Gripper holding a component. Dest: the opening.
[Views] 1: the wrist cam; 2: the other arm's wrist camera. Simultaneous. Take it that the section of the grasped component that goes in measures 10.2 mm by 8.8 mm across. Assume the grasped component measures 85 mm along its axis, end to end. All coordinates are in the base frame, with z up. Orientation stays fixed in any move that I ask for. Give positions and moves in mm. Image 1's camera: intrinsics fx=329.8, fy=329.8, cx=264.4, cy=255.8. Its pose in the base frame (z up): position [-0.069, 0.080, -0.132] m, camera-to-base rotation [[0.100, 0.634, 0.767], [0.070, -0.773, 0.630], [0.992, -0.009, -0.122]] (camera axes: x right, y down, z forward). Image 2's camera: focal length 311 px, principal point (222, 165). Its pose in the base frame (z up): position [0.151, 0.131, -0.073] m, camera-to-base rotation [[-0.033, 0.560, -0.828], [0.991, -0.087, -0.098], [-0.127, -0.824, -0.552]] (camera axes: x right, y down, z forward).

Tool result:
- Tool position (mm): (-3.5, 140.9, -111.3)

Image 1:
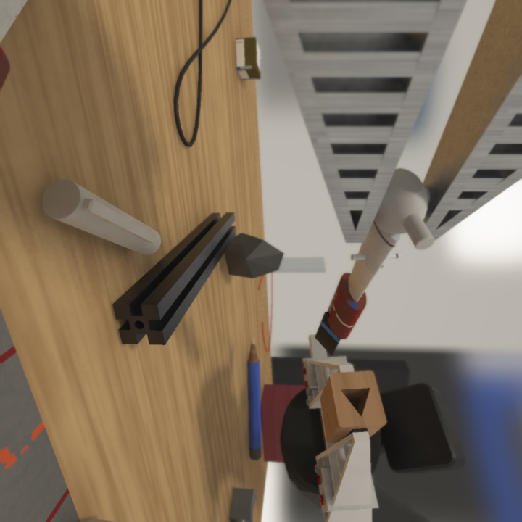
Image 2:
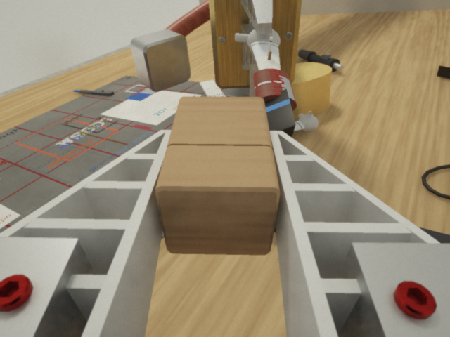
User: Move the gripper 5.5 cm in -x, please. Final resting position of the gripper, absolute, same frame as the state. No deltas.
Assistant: (-58.5, 140.9, -111.3)

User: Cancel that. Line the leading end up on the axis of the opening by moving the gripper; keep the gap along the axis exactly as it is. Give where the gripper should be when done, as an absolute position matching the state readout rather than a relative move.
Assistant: (-2.2, 123.2, -98.4)
